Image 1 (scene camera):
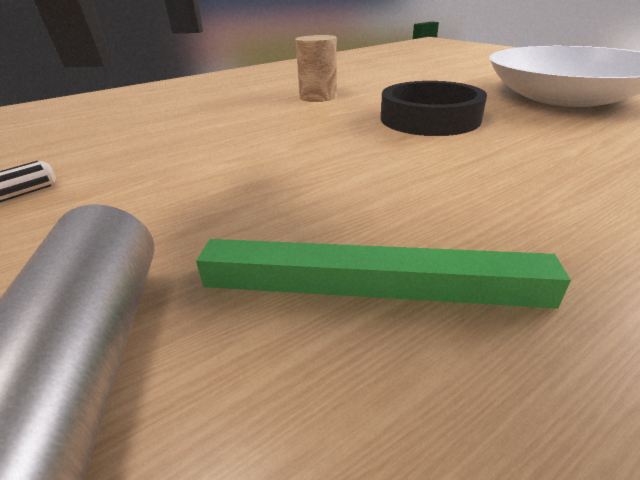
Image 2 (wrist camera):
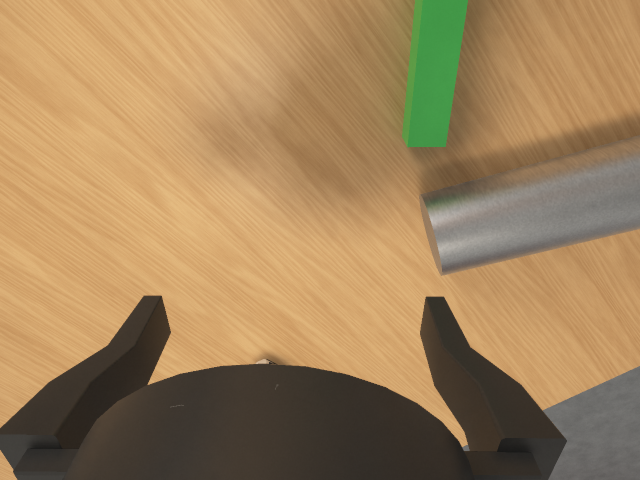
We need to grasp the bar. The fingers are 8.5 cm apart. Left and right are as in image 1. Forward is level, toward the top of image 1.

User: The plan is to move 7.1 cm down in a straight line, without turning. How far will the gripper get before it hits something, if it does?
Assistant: All the way
